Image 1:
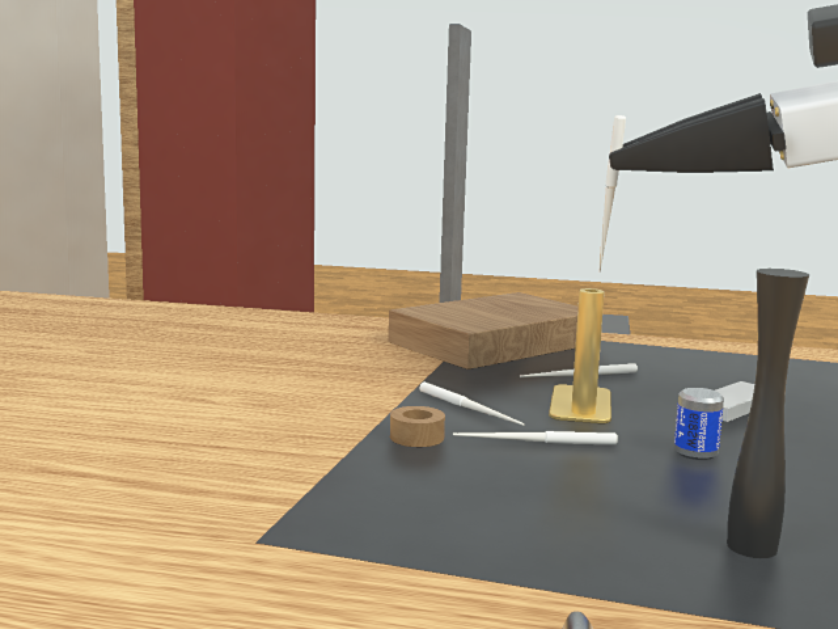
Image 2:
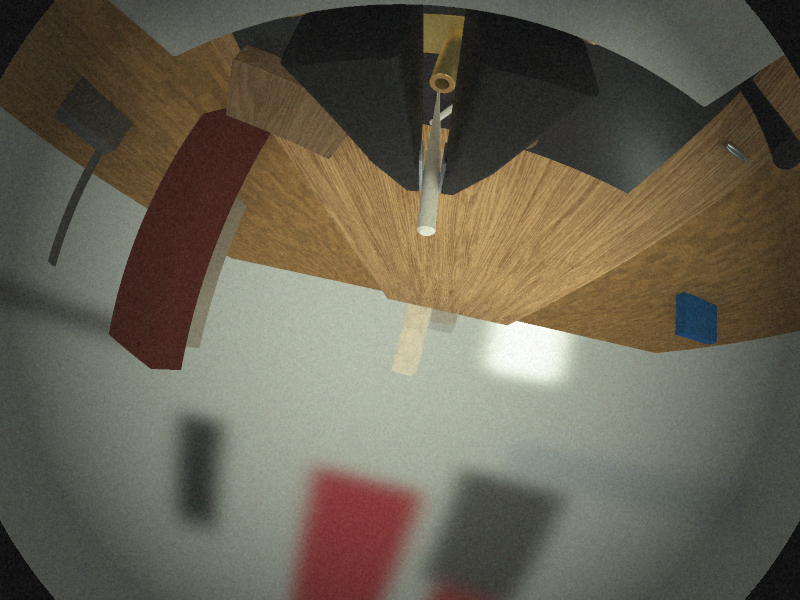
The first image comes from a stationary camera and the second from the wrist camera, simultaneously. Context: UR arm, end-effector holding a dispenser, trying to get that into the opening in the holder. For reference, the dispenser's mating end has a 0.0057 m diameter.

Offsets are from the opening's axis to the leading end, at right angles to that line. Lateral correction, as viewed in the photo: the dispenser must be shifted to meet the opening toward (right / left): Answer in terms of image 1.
Left
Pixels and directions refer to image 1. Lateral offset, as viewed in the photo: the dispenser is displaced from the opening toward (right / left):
Right
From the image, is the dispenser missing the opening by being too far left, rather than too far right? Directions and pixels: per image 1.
No
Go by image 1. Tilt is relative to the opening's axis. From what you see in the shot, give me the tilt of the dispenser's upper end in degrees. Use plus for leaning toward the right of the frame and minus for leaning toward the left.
3.5°
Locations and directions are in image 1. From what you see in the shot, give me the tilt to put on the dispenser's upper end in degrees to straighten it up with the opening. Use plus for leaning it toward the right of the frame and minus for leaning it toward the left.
-3.5°
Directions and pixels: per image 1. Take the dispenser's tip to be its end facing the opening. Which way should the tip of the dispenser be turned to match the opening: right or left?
Right
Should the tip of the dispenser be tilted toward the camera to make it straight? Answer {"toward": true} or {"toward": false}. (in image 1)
{"toward": true}
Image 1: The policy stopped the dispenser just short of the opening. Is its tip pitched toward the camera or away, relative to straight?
Its tip is pitched away from the camera.
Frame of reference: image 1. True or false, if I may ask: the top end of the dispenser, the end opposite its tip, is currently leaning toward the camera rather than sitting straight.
True
